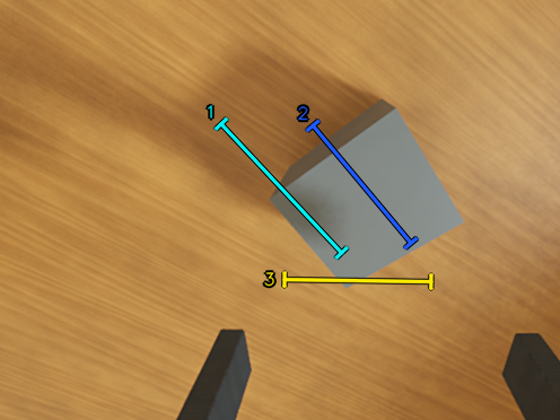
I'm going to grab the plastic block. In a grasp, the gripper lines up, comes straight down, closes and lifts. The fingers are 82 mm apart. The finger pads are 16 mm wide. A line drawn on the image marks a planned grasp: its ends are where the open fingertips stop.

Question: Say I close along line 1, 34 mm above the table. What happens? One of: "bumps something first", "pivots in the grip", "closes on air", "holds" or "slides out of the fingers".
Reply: bumps something first
